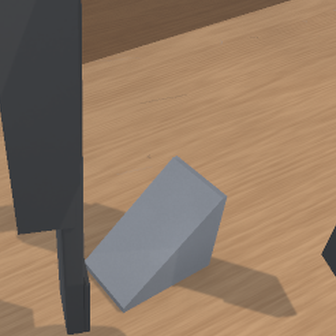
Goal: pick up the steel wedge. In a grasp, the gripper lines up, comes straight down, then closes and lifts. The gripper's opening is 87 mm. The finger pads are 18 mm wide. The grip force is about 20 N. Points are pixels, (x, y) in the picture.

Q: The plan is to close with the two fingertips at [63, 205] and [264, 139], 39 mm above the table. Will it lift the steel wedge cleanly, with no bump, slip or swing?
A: No
